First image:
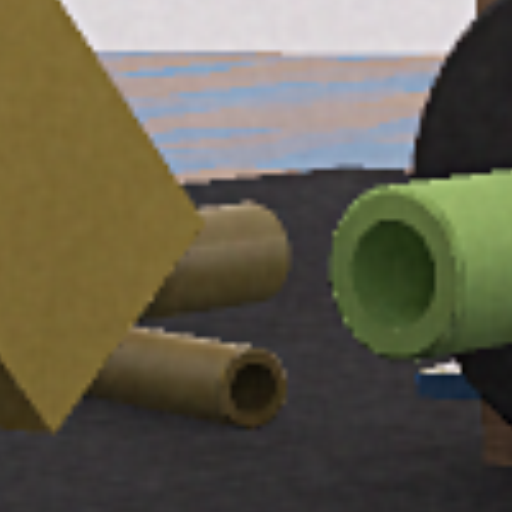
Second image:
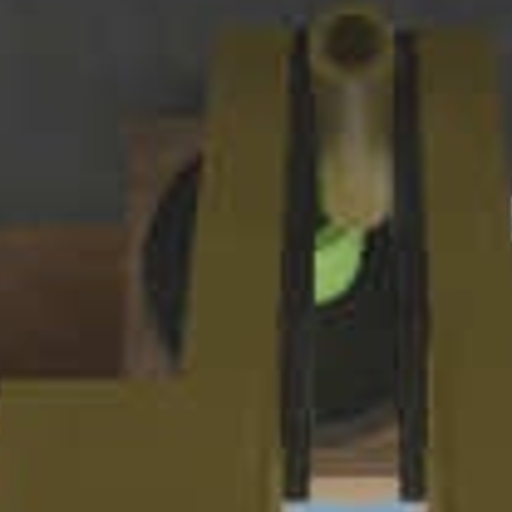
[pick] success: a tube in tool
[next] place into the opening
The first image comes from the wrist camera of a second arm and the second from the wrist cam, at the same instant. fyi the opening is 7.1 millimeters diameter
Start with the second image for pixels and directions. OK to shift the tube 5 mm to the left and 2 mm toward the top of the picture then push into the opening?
Yes. It's already straight, so go ahead.
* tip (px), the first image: (251, 253)
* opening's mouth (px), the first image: (393, 274)
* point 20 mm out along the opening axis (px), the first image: (179, 307)
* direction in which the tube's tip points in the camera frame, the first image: [0.54, -0.04, 0.84]
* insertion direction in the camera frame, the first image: [0.55, -0.04, 0.83]
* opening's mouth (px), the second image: (302, 200)
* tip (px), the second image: (356, 198)
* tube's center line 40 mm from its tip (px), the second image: (353, 65)
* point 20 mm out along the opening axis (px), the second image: (297, 143)
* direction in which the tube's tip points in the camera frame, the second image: [0.01, 0.32, 0.95]
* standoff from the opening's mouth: 8 mm
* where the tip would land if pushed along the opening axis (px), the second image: (356, 218)
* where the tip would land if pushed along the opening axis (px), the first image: (330, 242)
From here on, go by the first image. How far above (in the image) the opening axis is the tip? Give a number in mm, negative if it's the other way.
3
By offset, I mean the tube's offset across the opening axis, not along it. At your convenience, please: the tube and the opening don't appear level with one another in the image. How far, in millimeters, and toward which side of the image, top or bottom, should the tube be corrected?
Toward the bottom, 3 mm
